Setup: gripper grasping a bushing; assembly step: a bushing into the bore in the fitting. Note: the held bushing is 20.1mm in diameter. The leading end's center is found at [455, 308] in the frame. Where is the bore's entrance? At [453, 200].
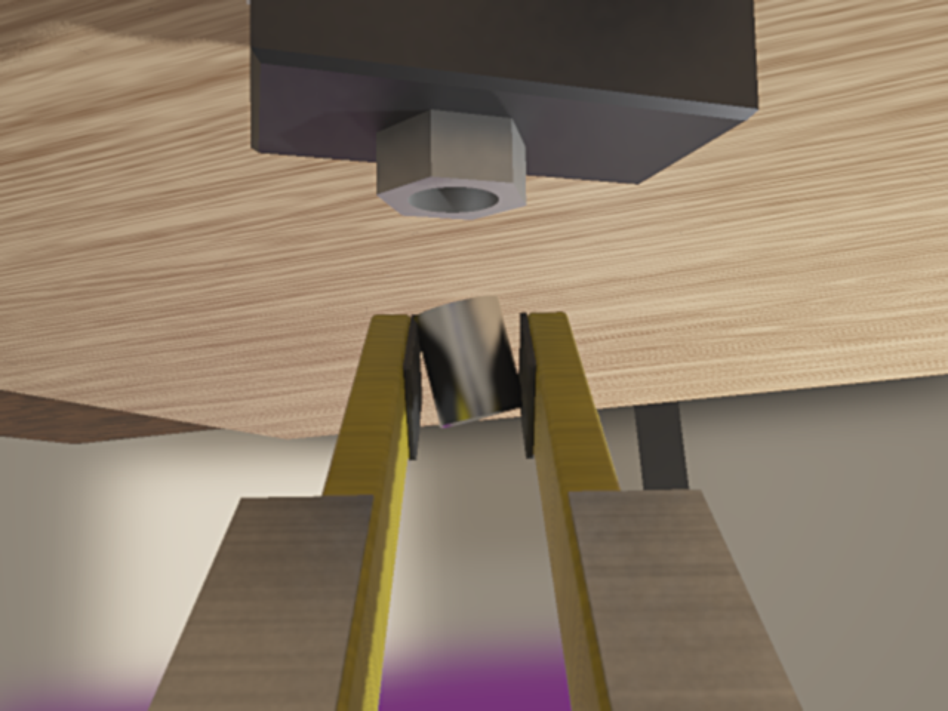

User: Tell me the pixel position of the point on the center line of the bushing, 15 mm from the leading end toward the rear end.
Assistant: [471, 371]
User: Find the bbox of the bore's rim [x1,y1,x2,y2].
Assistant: [407, 186, 499, 212]
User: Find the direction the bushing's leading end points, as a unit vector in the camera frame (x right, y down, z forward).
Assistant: [-0.25, -0.97, 0.07]
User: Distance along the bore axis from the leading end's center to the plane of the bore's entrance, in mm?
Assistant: 24 mm
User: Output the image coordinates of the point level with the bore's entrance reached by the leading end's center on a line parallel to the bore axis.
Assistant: [453, 206]
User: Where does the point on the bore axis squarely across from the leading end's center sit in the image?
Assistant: [455, 305]
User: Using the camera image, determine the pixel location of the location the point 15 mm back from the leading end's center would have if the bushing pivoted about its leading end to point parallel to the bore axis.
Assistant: [456, 373]
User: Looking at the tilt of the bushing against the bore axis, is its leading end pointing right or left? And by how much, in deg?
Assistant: 14° left
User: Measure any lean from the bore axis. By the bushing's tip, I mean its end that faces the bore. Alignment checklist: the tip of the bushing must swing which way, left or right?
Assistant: right
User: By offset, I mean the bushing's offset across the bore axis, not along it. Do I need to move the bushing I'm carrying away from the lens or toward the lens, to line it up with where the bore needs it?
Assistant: I need to move it toward the lens.
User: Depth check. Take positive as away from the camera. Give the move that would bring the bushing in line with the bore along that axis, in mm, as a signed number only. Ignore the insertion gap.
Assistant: -4
